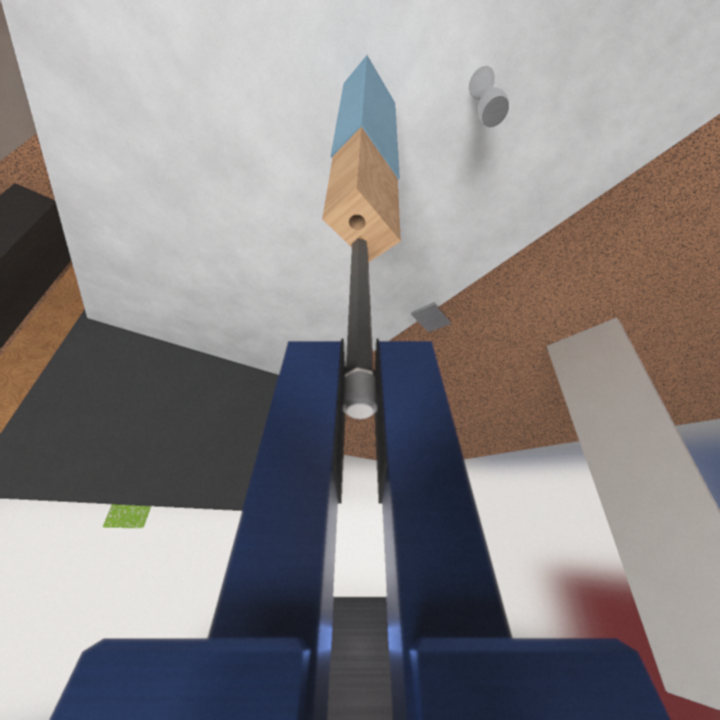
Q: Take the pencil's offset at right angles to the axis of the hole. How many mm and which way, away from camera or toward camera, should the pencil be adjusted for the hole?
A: 3.5 mm toward the camera.
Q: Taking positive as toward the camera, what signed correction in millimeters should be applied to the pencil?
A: +3.5 mm
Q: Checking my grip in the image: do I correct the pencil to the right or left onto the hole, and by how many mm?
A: Left, 1.9 mm
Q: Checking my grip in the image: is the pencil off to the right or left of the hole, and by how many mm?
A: Right, 1.9 mm
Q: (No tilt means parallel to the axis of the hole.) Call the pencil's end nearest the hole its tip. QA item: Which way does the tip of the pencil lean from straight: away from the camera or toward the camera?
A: The tip leans 15° away from the camera.
